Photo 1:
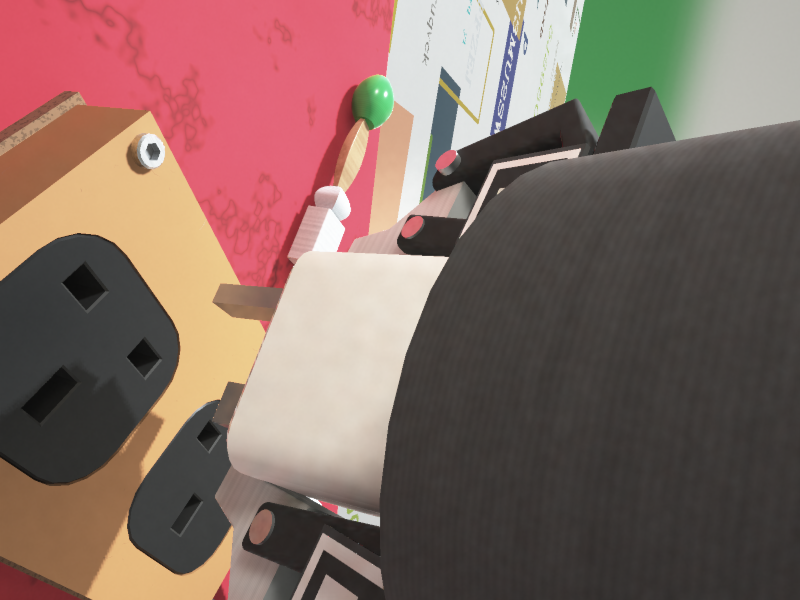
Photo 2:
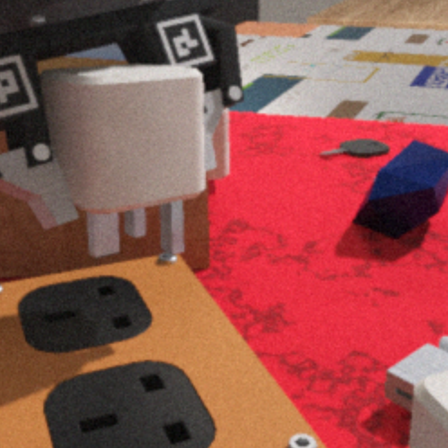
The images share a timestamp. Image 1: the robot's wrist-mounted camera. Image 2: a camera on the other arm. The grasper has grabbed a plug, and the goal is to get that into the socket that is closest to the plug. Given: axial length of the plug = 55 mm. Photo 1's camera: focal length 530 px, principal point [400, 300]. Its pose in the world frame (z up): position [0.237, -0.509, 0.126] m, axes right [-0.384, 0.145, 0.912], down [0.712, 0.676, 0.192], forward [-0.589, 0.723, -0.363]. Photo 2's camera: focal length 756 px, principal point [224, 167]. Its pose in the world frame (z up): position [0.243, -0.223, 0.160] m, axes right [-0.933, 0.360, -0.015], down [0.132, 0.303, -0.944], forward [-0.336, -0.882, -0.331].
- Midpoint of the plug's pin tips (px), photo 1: [239, 367]
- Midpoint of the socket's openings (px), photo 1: [82, 362]
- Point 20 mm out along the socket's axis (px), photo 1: [162, 389]
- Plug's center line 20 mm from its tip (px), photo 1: [323, 381]
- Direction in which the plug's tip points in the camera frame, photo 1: [-0.90, -0.08, 0.42]
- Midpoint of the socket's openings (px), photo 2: [83, 310]
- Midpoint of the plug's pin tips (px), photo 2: [126, 249]
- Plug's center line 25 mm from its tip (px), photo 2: [123, 169]
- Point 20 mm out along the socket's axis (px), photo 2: [78, 254]
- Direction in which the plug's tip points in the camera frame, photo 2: [0.02, 0.98, 0.21]
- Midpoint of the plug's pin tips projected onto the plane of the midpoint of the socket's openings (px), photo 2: [130, 316]
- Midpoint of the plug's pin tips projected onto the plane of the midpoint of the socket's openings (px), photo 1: [152, 342]
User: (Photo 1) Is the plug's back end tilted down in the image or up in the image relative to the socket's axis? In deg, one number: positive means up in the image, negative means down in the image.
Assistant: 5
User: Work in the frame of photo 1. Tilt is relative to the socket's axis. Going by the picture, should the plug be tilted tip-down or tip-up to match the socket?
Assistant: tip-up
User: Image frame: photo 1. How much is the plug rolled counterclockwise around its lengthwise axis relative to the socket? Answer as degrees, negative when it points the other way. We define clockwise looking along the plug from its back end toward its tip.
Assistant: 16
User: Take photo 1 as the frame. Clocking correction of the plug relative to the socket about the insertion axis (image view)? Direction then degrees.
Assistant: CW 16 deg
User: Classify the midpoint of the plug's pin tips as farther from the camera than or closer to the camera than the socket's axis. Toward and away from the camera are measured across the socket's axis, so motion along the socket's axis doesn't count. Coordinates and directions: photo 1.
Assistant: Farther
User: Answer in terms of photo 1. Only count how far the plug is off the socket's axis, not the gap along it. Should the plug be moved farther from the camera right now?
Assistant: No
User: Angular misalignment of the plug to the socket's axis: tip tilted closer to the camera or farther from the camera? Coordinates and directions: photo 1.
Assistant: Farther
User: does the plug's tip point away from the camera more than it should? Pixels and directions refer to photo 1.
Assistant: yes
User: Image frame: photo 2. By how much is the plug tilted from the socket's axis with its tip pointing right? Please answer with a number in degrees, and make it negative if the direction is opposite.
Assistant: -1
